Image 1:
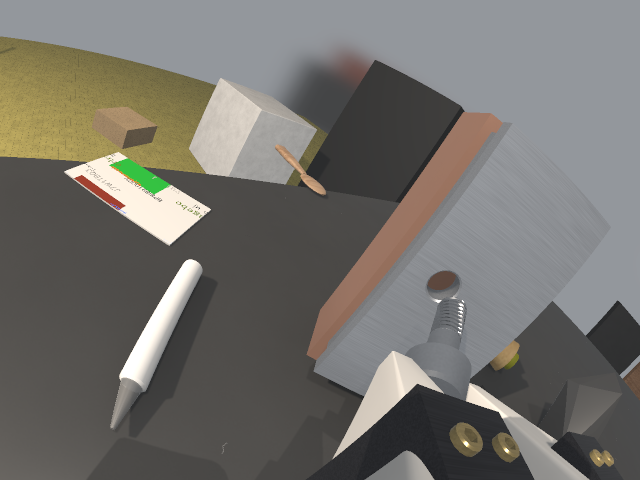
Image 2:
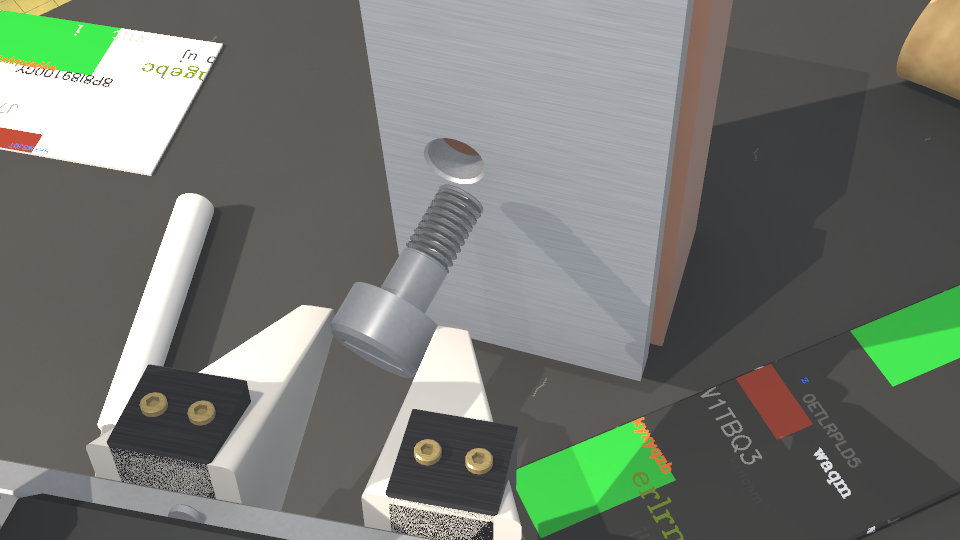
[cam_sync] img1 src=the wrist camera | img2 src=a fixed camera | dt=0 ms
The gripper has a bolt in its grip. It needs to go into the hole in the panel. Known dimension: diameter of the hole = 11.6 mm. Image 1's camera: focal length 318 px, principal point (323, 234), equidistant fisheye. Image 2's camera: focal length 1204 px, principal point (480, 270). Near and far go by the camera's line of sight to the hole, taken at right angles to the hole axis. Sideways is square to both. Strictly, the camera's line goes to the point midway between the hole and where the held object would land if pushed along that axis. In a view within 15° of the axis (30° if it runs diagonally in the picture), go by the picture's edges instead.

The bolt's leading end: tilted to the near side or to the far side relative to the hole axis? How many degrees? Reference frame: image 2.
near side, 19 deg

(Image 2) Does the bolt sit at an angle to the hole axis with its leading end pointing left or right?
right

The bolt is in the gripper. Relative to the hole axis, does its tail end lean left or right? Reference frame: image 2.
left

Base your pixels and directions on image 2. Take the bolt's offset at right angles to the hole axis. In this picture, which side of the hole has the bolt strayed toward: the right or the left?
It has strayed toward the right.
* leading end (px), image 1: (452, 307)
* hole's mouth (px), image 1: (443, 287)
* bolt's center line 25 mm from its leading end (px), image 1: (437, 365)
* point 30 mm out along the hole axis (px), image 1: (461, 346)
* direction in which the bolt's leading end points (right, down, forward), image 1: [0.46, -0.45, 0.77]
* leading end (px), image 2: (462, 197)
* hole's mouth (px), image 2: (454, 161)
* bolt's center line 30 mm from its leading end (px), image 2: (385, 329)
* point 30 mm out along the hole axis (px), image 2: (401, 278)
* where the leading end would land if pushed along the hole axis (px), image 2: (473, 171)
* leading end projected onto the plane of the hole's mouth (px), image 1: (448, 296)
